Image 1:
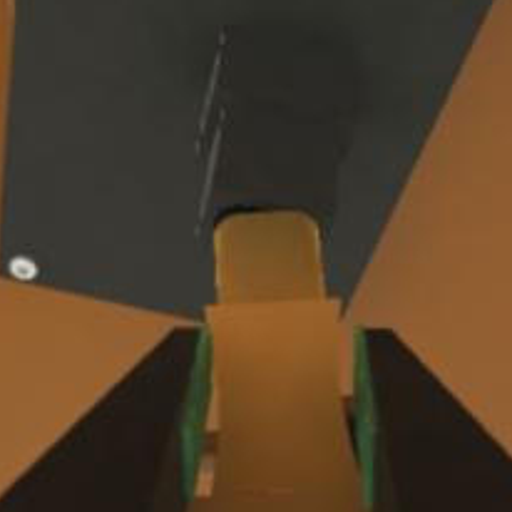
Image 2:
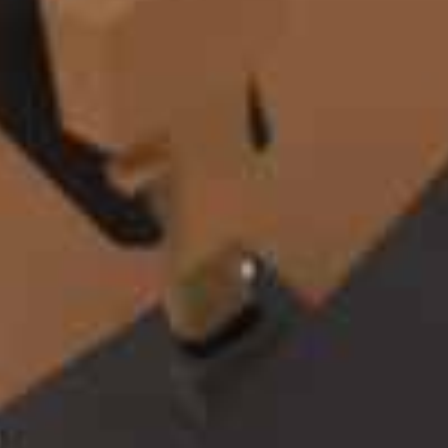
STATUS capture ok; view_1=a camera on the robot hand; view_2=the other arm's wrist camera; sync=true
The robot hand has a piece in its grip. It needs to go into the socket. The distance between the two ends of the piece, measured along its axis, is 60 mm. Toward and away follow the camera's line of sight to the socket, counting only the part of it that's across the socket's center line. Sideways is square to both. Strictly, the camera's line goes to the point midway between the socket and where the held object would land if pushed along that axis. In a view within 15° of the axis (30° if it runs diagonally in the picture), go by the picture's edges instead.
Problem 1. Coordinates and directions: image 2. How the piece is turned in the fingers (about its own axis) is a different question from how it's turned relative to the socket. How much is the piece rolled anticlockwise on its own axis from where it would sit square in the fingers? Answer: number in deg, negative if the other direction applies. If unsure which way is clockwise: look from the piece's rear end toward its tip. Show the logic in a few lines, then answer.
Across its tip, its midline runs from [181, 336] to [238, 288]
Square in the fingers, that would run from [181, 336] to [238, 288]
So it's rolled about 0°
Answer: 0
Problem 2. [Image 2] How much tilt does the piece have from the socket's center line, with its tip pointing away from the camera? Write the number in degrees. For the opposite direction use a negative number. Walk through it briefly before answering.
If it were straight, the piece would be seen about 44° from end-on
It's seen about 46° from end-on
Its rear end leans 46 - 44 = 2° further from the camera, so its tip points nearer to the camera
Answer: -2
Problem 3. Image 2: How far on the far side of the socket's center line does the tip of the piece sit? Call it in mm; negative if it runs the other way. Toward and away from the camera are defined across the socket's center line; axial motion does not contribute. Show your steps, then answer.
Image 2: tip at [210, 311], socket at [221, 328]
Image 1: tip at [265, 229], socket at [263, 230]
Let g be the gap along the axis, d the offset away from image 2's camera, and s the offset to the right in image 2
s ≈ -0.8 mm
In image 2 it looks 2.8 mm out along the axis: 0.68 g + 0.73 d = 2.8
In image 1 it looks -0.1 mm out along the axis: 0.7 g - 0.63 d + 0.34 s = -0.1
Solving: g = 2.0 mm, d = 2.0 mm
Answer: 2.0
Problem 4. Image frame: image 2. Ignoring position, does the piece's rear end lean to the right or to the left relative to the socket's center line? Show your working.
Tip at [210, 311]
50 mm back along its center line: [172, 23]
If it were straight, that would be at [120, 45]
The difference has a component of 57.3 px to the right
At about 8.02 px/mm, that's 57.3 / 8.02 = 7.1 mm
Its rear end leans asin(7.1 / 50) = 8° that way, so its tip points to the left
Answer: right
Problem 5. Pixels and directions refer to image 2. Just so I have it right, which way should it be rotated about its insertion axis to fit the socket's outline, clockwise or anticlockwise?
Clockwise
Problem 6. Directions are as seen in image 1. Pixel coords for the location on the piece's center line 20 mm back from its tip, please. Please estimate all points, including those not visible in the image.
[275, 353]
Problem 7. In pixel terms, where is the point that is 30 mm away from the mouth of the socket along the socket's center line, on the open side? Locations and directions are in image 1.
[241, 412]
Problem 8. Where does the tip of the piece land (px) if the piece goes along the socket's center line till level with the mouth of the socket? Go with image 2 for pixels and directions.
[213, 320]
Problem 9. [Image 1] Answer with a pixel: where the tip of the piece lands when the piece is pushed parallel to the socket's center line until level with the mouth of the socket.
[267, 219]
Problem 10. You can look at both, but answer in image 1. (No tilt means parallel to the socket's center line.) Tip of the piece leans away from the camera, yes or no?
No
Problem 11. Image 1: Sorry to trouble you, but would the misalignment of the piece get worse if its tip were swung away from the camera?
No
